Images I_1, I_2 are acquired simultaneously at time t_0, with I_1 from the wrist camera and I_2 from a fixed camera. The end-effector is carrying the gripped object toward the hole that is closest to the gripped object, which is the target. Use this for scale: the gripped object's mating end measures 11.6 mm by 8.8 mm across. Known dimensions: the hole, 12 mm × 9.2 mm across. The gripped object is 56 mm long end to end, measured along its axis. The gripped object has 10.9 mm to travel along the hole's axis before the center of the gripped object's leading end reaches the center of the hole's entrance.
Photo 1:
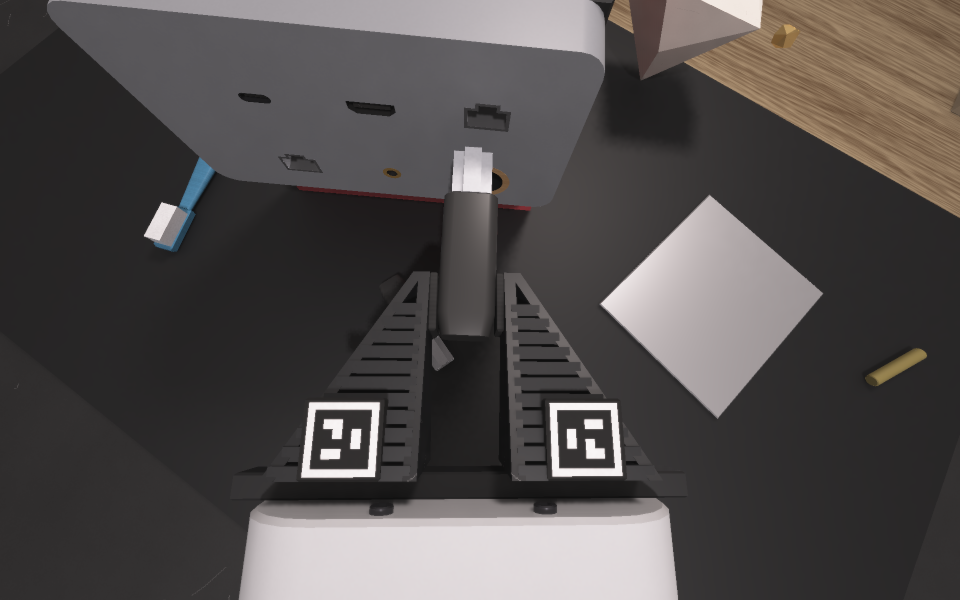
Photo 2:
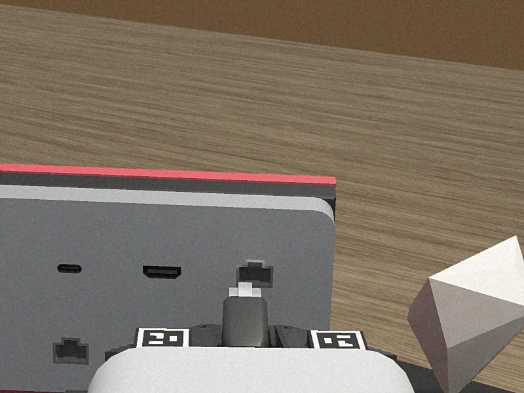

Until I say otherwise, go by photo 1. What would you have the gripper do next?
Tilt the gripped object's rear end 2 deg to the left, pivoting on its tip. Shift the gripped object 0.0031 m to the right and 0.0039 m toward the viewer. Then guide it straight in.
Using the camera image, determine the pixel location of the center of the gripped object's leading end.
(473, 157)
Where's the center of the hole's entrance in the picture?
(486, 120)
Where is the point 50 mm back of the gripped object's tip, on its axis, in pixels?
(465, 315)
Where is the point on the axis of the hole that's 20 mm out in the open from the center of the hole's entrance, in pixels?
(481, 178)
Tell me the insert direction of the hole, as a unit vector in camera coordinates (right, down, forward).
[0.08, -0.97, 0.25]
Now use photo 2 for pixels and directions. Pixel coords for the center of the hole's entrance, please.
(254, 276)
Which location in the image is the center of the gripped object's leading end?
(244, 296)
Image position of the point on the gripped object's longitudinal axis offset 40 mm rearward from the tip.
(244, 339)
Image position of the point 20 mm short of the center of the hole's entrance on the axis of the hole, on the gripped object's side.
(252, 296)
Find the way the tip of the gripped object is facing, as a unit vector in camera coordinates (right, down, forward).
[-0.01, -0.28, 0.96]
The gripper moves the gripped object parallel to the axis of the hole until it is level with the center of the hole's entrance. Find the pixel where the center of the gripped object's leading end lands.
(245, 285)
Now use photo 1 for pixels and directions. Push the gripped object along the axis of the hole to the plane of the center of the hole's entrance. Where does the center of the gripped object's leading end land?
(476, 127)
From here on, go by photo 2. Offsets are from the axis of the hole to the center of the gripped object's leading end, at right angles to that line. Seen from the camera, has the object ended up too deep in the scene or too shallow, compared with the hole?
Too deep
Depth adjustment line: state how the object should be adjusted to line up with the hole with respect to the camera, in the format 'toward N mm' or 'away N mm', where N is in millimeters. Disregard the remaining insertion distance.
toward 4.0 mm
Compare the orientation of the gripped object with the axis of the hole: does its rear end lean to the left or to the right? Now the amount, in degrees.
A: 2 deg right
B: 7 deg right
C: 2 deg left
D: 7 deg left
A
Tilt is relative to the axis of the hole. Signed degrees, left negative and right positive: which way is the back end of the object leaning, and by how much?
+2°
